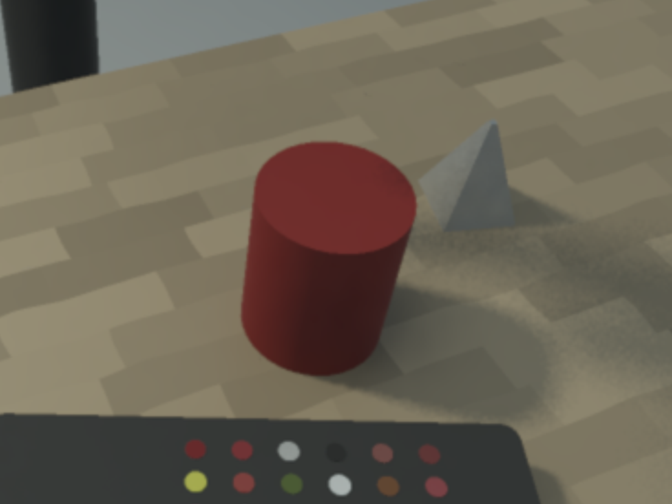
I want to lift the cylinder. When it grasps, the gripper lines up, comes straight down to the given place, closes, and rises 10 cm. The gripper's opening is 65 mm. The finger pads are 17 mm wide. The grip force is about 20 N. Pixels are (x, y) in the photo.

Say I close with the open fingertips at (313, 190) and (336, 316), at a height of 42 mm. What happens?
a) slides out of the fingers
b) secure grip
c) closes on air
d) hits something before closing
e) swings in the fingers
b
